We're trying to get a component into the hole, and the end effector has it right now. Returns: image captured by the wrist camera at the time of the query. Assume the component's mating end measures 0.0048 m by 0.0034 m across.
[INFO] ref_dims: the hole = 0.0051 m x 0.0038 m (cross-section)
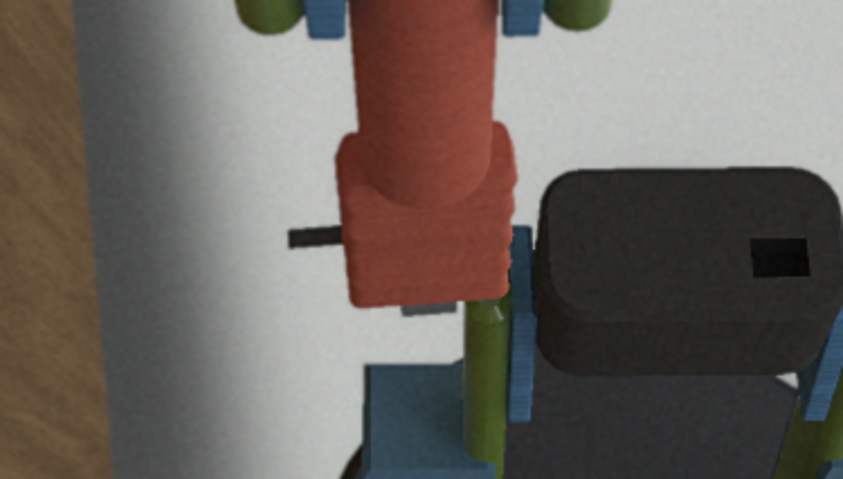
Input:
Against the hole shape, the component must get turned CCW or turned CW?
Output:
CW

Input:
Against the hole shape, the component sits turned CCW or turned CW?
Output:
CCW

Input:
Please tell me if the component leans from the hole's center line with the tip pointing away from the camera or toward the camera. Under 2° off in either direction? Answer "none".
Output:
none

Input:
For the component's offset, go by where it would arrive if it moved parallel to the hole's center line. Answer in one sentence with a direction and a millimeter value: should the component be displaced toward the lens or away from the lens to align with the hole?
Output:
It should be displaced 15.0 mm away from the lens.
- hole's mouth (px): [779, 257]
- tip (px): [427, 297]
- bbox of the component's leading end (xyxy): [398, 276, 457, 318]
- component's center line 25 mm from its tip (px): [425, 177]
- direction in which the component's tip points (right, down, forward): [0.05, 0.51, 0.86]
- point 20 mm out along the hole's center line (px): [816, 166]
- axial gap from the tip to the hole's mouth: 10.1 mm
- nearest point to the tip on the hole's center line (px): [797, 213]
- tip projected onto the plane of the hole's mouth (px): [428, 337]
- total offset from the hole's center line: 32.8 mm
